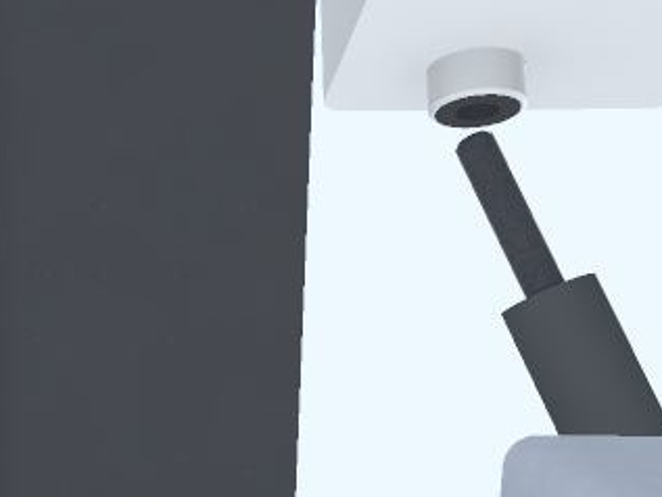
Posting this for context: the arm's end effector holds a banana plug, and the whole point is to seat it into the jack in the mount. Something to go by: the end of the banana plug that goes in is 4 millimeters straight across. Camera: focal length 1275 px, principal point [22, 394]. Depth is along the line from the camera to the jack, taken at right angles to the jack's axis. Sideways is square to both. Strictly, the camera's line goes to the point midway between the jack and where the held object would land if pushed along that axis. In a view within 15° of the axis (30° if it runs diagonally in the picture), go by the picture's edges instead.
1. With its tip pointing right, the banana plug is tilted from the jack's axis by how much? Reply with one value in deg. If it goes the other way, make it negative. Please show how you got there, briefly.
Tip at [471, 137]
30 mm back along its center line: [600, 404]
If it were straight, that would be at [486, 424]
The difference has a component of 116.7 px right
At about 10.94 px/mm, that's 116.7 / 10.94 = 10.7 mm
Its tail end leans asin(10.7 / 30) = 21° that way, so its tip points left
So: -21
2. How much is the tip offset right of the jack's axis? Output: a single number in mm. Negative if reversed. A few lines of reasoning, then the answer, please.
Tip at [471, 137], jack at [477, 111]
Gap along the axis ≈ 1.8 mm
Pushed straight in, it lands at [470, 121]
Its miss has a component of 7.3 px left
Scale that way ≈ 10.41 px/mm
Offset = 7.3 / 10.41 = 0.7 mm
So: -0.7
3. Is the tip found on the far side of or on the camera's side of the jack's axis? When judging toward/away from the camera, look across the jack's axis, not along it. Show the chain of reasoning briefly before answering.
Tip at [471, 137], jack at [477, 111]
Gap along the axis ≈ 1.8 mm
Pushed straight in, it lands at [470, 121]
Its miss has a component of 9.0 px away from the camera
Scale that way ≈ 3.73 px/mm
Offset = 9.0 / 3.73 = 2.4 mm
So: far side
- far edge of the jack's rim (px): [477, 119]
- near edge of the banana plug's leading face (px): [471, 134]
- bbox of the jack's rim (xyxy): [455, 102, 500, 119]
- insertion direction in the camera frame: [0.02, -0.98, 0.19]
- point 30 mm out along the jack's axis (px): [492, 402]
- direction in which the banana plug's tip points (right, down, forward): [-0.36, -0.91, 0.20]
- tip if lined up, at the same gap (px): [478, 128]
